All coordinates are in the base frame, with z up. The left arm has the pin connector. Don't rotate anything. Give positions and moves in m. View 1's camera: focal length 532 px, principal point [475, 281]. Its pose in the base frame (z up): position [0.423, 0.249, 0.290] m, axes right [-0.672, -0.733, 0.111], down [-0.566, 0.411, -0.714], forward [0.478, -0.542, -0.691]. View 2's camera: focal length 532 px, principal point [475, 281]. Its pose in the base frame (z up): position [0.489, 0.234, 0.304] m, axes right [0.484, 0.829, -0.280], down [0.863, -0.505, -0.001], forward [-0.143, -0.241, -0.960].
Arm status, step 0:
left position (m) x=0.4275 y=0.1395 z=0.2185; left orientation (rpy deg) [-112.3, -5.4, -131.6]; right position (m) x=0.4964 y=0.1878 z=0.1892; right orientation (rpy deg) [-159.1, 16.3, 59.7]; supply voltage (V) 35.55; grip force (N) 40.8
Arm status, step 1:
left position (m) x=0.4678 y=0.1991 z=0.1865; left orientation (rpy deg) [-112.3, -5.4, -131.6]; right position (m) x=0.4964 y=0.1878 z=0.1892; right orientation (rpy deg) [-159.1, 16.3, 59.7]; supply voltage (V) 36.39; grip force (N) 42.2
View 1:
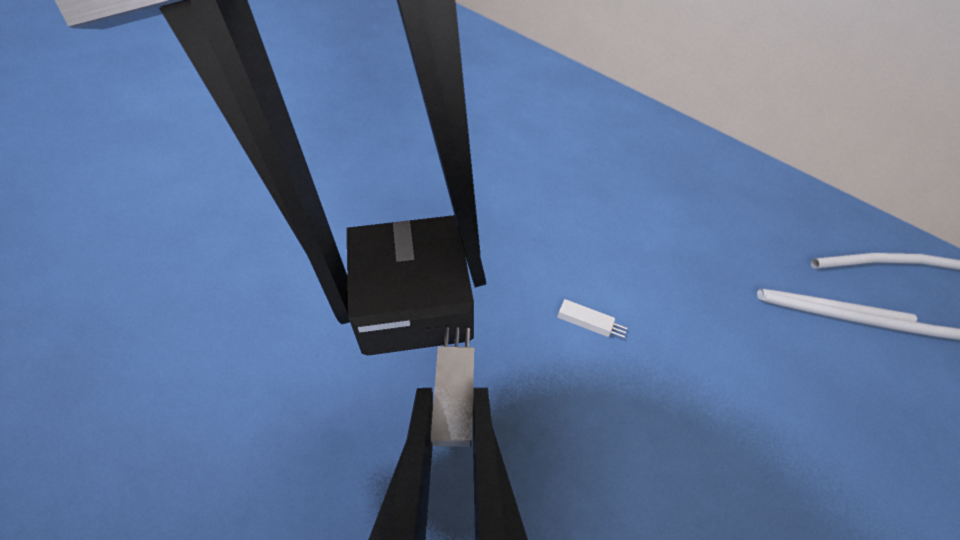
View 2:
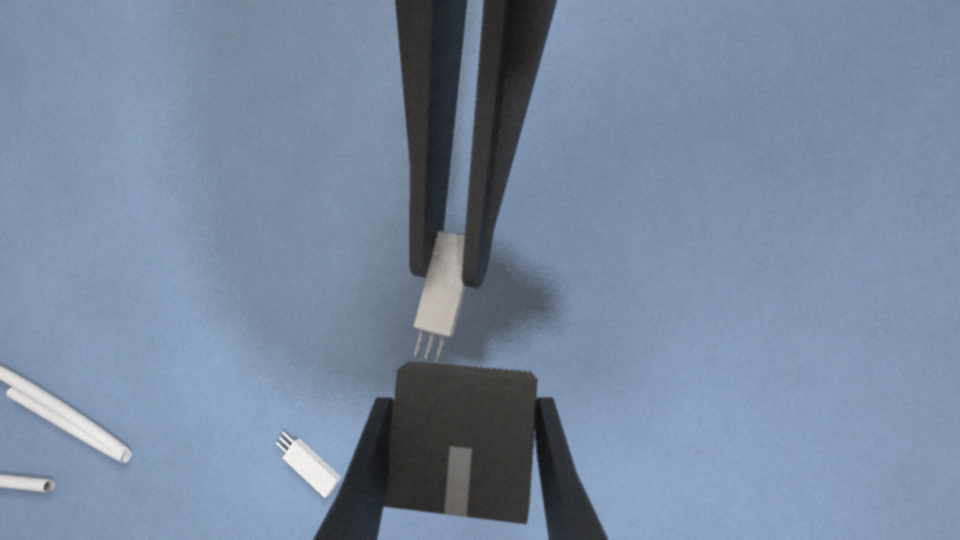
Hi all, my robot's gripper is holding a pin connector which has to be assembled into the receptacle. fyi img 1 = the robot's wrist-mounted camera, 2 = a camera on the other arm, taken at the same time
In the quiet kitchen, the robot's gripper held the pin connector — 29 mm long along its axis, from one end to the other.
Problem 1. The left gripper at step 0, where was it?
x=0.4275 y=0.1395 z=0.2185
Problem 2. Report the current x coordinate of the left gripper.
0.4678 m
